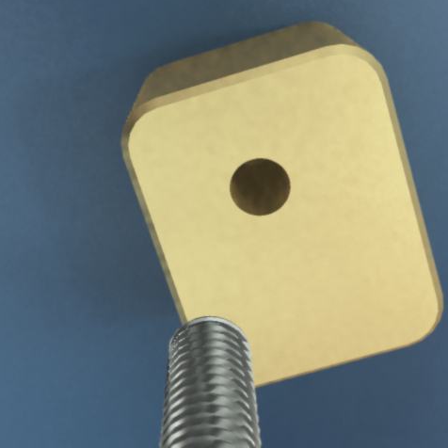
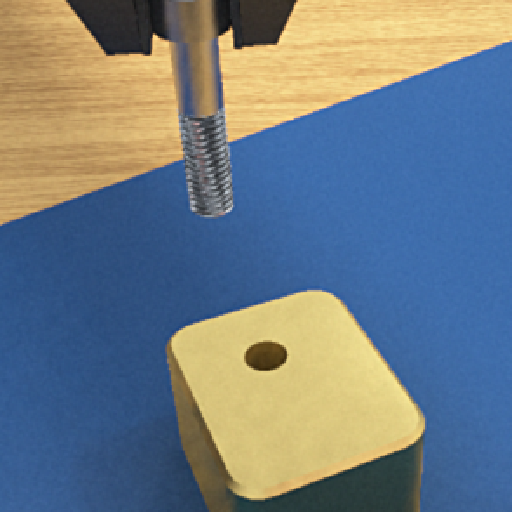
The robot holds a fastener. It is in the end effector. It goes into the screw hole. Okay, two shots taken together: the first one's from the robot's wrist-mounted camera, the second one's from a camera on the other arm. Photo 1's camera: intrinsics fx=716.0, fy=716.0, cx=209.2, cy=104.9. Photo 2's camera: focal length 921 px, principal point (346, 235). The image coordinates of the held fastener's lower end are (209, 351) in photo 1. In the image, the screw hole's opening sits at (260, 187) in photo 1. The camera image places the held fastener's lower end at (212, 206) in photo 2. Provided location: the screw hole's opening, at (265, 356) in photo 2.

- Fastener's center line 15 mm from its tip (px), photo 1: (209, 439)
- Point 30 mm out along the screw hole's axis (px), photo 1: (274, 258)
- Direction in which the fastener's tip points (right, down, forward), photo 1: [0.00, -0.24, 0.97]
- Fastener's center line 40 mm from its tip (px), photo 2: (193, 39)
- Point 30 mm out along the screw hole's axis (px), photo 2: (258, 263)
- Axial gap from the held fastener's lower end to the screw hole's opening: 49.3 mm
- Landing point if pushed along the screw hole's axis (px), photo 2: (229, 366)
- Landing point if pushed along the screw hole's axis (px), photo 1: (209, 200)

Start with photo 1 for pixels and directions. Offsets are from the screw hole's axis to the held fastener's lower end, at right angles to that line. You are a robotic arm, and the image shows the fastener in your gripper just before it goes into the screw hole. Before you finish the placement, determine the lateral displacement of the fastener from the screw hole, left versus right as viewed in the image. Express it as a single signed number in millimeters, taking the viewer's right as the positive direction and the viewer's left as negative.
-9.5 mm

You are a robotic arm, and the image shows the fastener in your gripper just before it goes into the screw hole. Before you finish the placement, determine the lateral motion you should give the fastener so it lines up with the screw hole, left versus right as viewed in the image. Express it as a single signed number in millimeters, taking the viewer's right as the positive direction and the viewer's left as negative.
+9.5 mm

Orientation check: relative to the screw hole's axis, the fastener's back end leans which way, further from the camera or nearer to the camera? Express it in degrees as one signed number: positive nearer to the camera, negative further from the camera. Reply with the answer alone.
-1

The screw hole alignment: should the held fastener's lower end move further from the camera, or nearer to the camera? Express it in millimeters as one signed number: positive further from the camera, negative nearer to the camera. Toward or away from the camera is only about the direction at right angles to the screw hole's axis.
-1.7
